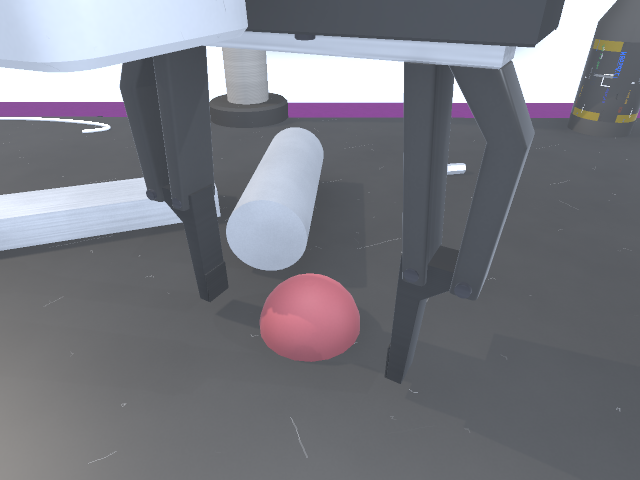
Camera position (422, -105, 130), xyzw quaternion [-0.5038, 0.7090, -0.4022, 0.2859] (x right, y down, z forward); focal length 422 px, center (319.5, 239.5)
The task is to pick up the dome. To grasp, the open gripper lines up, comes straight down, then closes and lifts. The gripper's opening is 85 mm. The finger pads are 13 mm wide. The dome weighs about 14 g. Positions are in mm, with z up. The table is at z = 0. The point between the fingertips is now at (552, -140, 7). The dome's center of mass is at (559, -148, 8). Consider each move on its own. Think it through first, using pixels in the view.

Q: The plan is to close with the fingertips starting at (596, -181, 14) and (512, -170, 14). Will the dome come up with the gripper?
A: Open fingertips: (347, 244) and (410, 366)
Their height above the table: 14 mm
Way in: clear.
Between the pads: nothing. They close 4 mm to the side of it.
Answer: No.

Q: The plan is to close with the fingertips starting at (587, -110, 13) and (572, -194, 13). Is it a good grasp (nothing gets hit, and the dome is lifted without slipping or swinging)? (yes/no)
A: Open fingertips: (213, 281) and (390, 265)
Their height above the table: 13 mm
Way in: clear.
The fingers overlap it by 4 mm from their tips.
They meet a corner or a slope.
That's too steep for friction to hold.
Answer: no
